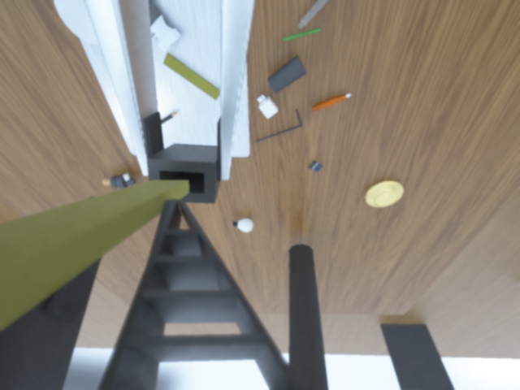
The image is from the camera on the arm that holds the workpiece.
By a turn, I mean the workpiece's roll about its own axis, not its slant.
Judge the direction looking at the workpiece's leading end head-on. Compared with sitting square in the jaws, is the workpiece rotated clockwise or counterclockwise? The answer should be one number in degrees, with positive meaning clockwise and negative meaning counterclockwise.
2
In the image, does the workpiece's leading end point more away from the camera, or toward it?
away
